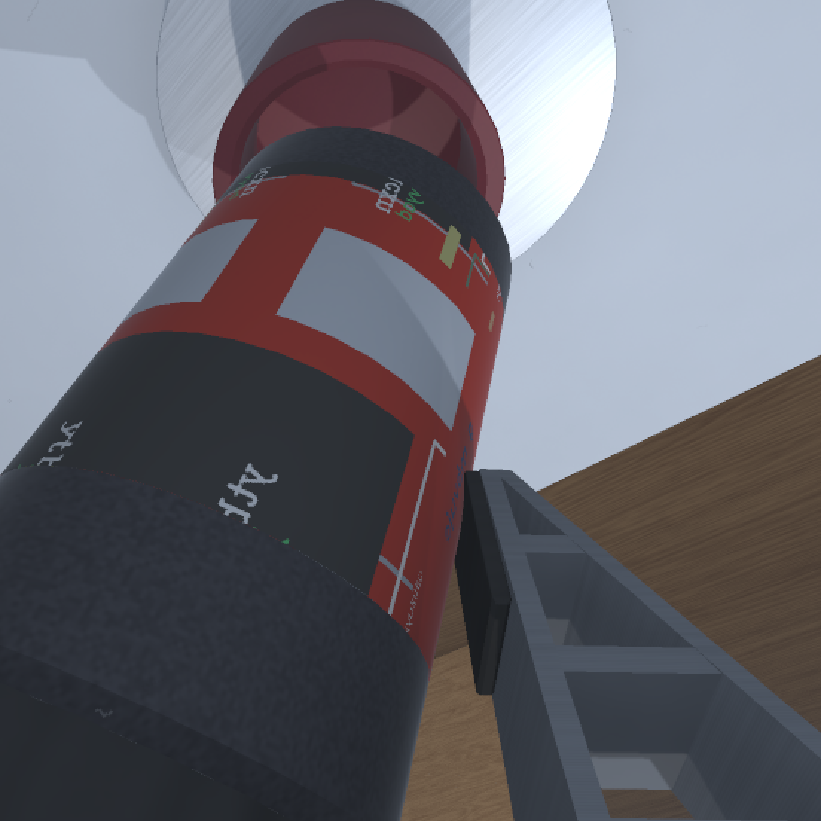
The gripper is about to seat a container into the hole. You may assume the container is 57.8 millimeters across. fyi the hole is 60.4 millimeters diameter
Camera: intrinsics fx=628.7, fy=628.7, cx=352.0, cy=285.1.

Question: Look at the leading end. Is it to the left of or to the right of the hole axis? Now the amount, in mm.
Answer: Right, 2 mm
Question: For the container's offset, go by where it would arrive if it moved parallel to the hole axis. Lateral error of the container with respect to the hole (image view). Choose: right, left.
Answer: Right
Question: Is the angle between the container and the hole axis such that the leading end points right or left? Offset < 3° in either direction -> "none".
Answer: Right
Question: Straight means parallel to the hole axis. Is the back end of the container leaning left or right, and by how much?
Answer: Left, 17.4°
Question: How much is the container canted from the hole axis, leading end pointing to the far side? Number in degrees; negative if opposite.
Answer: -12.6
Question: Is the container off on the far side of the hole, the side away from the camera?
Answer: No
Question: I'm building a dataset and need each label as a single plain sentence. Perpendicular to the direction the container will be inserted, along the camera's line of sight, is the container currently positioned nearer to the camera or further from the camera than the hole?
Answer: It is positioned nearer to the camera.
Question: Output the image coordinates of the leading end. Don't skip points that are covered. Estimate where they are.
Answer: [366, 251]
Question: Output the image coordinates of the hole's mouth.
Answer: [358, 192]
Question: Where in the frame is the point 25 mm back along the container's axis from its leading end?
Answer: [324, 341]
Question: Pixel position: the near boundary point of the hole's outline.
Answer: [357, 69]
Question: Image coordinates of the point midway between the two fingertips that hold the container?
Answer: [225, 510]
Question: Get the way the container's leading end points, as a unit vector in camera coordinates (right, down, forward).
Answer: [0.31, -0.66, 0.68]
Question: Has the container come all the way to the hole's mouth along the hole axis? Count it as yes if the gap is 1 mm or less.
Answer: No
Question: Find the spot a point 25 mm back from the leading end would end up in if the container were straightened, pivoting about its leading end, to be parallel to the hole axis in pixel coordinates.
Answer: [367, 322]
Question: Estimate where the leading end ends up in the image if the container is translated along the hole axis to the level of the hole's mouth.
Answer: [365, 183]
